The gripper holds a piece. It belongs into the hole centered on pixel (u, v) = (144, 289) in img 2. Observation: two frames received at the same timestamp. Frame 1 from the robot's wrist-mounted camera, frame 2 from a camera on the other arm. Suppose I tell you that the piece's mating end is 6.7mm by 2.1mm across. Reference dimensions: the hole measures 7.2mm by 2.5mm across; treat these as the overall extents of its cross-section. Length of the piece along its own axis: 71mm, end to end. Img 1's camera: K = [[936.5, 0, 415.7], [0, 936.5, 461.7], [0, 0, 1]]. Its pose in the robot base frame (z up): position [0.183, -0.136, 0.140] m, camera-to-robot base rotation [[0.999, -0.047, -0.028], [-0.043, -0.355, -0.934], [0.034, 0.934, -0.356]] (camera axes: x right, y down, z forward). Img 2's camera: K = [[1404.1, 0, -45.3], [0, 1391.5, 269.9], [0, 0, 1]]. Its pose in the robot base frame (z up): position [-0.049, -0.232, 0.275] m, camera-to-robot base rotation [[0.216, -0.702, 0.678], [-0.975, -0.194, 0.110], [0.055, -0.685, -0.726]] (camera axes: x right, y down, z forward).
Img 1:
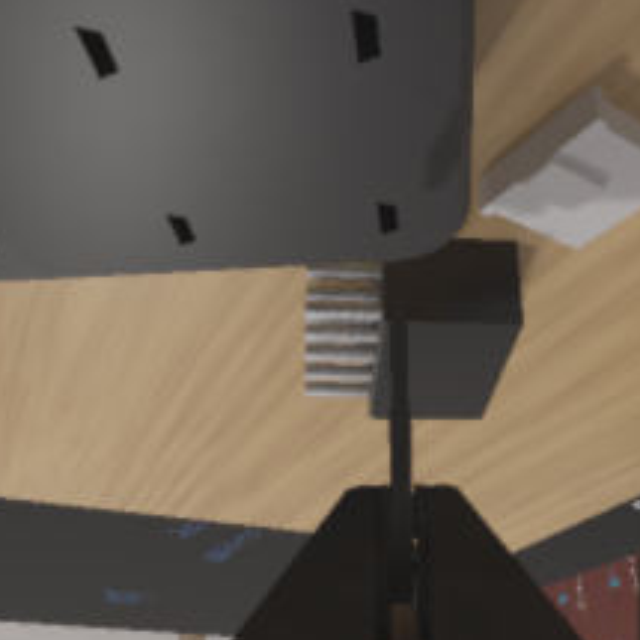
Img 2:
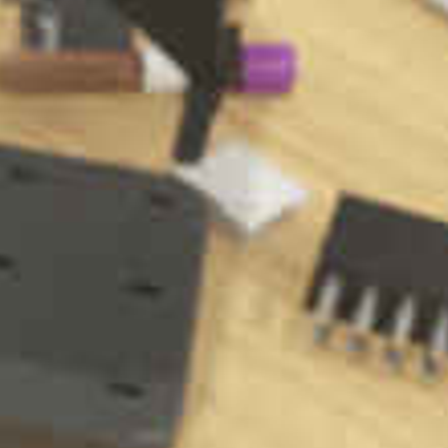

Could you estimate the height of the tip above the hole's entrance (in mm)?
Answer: 11 mm

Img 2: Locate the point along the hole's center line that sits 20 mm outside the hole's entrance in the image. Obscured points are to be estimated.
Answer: (160, 219)

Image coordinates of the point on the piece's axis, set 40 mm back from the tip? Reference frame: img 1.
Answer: (403, 614)

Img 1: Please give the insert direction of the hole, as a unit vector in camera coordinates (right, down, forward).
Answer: [-0.03, -0.93, 0.36]

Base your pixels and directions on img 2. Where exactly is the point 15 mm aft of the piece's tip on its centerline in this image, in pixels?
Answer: (199, 109)

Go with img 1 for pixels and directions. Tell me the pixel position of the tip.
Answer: (398, 306)

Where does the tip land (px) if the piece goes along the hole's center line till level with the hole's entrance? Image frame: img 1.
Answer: (395, 233)

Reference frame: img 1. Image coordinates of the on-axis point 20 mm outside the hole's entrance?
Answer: (173, 366)

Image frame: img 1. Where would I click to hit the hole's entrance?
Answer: (182, 229)

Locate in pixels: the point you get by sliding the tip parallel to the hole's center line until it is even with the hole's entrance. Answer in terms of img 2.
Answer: (175, 201)

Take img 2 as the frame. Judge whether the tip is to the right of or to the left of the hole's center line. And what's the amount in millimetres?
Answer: right, 2 mm

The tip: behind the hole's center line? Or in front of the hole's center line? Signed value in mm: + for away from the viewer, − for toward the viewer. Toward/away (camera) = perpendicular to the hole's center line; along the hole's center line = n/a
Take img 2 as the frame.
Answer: 28

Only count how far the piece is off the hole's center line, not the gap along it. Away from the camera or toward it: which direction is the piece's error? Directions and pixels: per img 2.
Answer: Away from the camera.

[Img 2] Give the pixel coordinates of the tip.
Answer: (185, 163)
